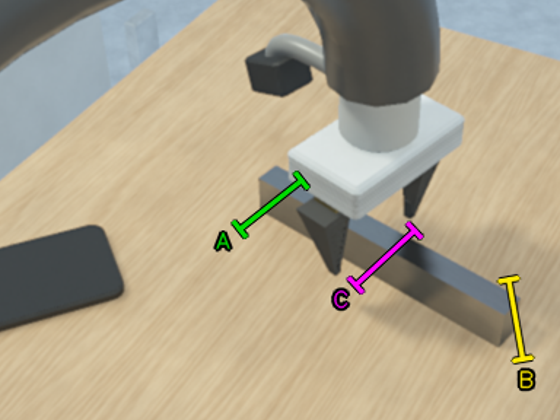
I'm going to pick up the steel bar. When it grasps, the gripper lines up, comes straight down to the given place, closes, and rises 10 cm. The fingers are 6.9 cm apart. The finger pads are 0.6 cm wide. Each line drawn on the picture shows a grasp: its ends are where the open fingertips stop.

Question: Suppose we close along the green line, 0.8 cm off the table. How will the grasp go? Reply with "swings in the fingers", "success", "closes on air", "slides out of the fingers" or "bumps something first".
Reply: swings in the fingers
